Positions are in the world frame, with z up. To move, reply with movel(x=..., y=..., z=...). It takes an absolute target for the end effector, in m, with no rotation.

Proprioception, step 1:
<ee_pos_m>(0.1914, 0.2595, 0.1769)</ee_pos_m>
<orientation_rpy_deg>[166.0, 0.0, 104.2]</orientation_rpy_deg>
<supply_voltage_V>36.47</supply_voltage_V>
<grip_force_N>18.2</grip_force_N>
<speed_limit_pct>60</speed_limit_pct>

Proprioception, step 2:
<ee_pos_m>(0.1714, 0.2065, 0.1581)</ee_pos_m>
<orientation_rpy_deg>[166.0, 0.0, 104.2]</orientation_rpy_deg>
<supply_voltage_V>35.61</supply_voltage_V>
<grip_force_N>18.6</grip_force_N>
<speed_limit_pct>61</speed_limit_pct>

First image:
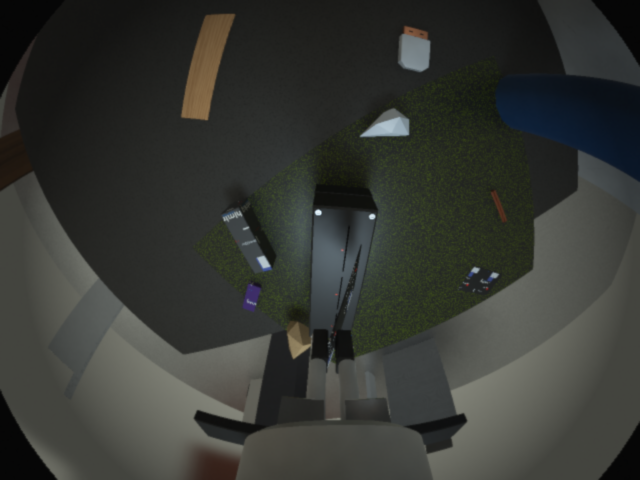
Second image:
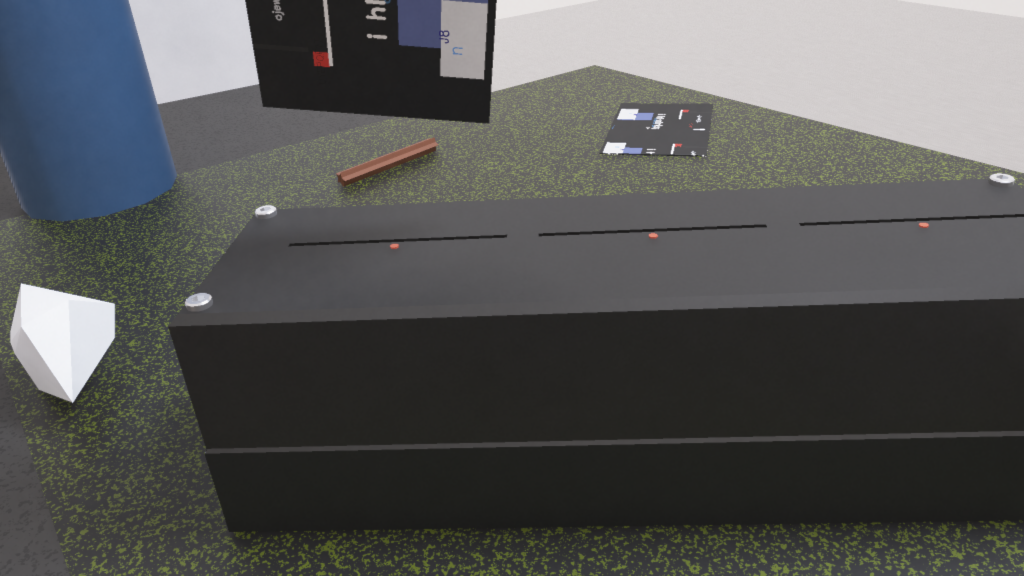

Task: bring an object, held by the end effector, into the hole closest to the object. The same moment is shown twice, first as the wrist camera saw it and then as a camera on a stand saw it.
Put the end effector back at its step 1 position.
movel(x=0.1914, y=0.2595, z=0.1769)
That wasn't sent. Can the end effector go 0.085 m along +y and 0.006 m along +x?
movel(x=0.1774, y=0.2915, z=0.1581)
